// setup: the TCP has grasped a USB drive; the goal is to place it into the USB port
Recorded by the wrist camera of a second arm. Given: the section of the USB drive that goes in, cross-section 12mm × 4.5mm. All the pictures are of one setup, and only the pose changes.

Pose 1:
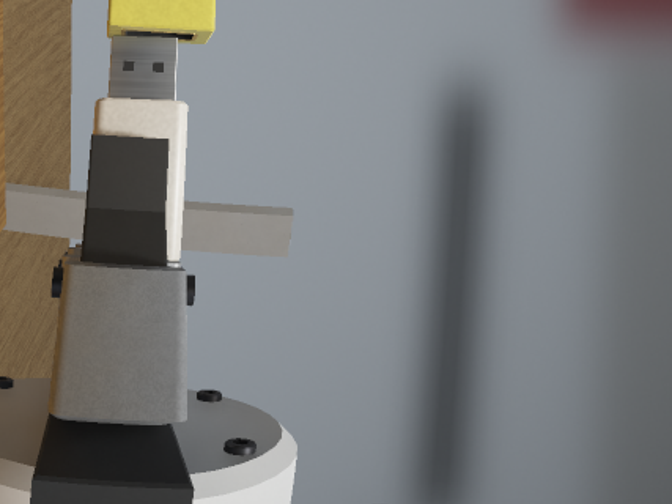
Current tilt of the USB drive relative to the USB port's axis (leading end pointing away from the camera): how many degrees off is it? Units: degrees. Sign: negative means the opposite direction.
1
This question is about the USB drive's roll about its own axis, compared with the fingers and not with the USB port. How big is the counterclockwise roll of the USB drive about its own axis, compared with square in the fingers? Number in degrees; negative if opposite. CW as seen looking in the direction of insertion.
5
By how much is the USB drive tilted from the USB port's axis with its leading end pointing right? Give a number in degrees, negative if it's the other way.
0
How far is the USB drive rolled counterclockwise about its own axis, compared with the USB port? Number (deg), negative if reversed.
5
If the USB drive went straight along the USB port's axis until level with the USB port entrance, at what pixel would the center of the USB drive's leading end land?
[145, 35]
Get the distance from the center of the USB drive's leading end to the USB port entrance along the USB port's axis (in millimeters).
0.5 mm

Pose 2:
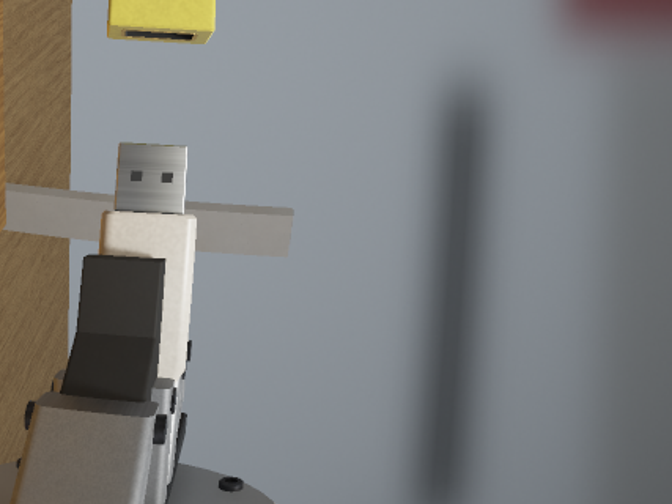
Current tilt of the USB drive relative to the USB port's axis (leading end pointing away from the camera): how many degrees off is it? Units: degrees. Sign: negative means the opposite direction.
0
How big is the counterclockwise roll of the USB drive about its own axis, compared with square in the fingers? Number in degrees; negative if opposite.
-10
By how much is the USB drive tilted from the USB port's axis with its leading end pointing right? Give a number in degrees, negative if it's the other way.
0
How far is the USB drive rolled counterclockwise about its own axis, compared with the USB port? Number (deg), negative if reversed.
0
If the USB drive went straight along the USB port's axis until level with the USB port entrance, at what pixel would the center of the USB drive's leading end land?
[159, 35]
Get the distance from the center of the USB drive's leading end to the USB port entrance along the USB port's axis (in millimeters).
19.9 mm

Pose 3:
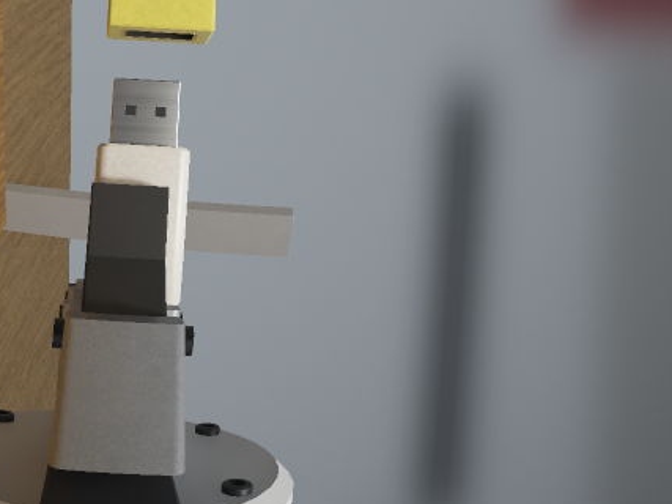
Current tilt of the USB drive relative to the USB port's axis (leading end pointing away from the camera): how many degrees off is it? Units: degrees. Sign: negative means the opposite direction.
0
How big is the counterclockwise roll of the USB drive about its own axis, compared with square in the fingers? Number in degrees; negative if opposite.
0
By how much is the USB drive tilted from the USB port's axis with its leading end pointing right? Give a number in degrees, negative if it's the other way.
0
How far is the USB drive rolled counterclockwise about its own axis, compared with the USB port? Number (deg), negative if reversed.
0
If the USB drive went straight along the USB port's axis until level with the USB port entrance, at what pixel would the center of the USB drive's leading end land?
[149, 37]
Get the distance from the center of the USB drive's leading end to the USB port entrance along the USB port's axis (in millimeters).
8.3 mm

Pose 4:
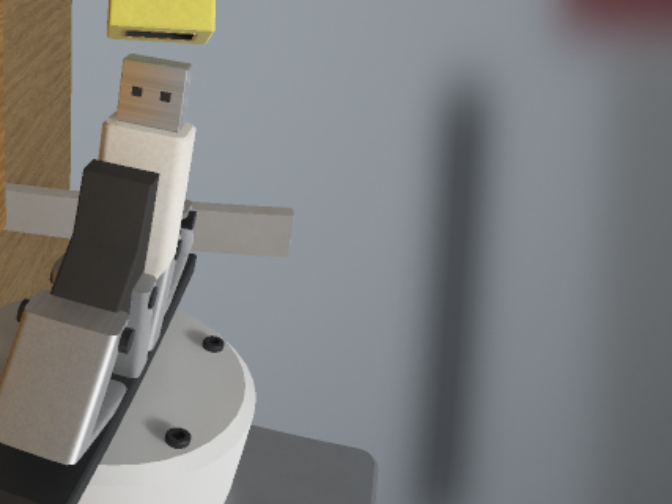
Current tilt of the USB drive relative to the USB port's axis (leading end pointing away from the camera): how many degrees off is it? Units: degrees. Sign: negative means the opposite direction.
-26
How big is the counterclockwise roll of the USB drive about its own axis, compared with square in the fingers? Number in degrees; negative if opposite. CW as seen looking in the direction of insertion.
0
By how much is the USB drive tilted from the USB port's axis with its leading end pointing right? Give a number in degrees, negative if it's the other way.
4
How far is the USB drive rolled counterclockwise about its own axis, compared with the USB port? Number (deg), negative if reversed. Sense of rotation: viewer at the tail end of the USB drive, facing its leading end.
16
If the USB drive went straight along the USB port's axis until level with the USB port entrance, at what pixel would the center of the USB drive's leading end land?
[159, 35]
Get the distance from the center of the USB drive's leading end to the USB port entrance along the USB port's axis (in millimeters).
4.7 mm

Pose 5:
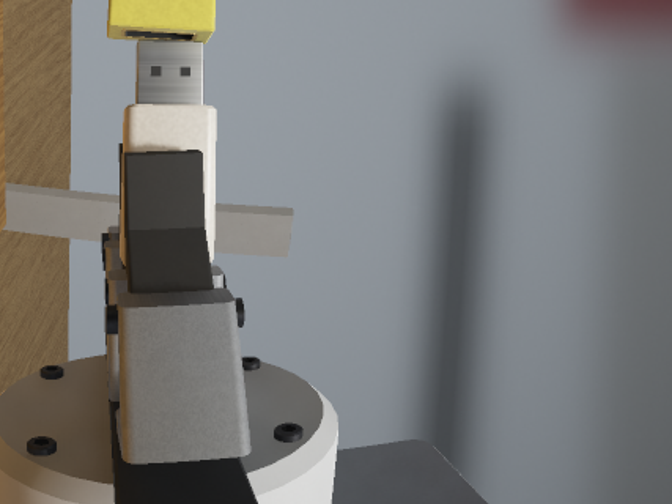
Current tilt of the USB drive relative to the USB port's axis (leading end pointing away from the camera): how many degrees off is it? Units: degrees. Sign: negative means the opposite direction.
-1
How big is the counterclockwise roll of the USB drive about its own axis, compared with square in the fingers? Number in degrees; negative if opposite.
0
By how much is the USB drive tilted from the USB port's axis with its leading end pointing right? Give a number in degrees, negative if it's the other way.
-2
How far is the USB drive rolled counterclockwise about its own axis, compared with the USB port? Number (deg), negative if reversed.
-1
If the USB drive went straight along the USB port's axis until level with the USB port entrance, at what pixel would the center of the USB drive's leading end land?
[169, 38]
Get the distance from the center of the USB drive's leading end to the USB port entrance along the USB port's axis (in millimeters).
0.8 mm

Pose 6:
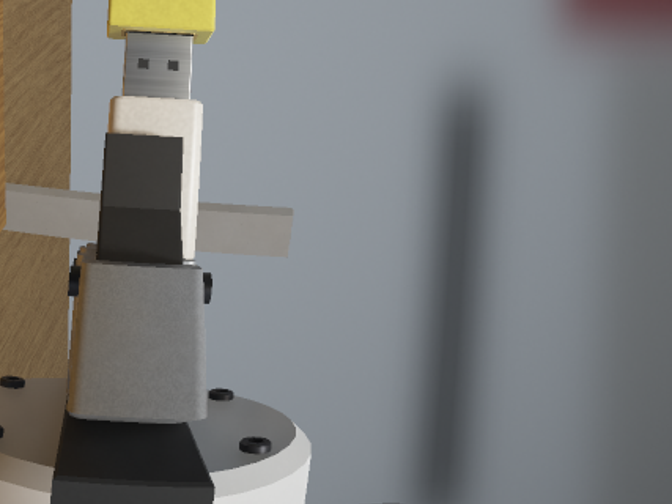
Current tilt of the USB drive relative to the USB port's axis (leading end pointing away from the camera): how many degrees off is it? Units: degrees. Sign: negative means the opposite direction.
0
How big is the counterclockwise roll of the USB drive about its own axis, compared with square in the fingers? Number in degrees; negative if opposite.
0
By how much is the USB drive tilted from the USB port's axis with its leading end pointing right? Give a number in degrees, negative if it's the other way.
0
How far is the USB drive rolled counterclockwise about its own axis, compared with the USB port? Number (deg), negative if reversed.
0
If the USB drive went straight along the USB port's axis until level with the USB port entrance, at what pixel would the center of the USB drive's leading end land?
[159, 35]
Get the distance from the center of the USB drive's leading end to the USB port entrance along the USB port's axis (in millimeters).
0.1 mm

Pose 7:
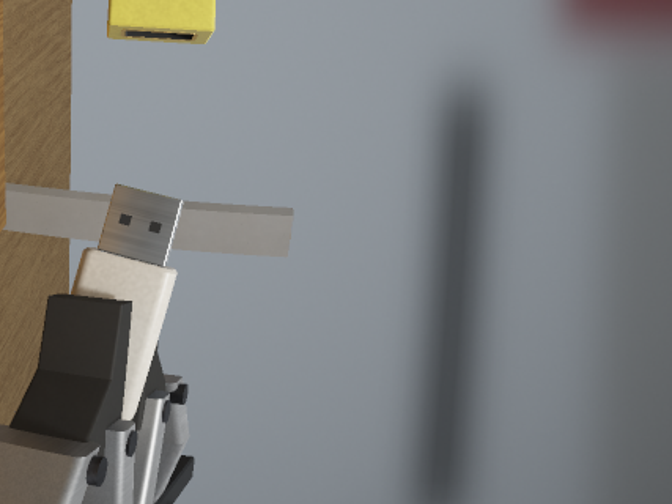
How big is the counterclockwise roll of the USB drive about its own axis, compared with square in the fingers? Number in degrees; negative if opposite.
-9
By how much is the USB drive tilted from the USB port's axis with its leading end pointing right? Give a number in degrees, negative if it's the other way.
11
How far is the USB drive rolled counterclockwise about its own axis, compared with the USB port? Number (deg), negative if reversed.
9
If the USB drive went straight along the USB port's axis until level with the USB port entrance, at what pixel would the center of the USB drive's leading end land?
[159, 35]
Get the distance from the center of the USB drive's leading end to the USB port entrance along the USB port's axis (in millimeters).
28.3 mm
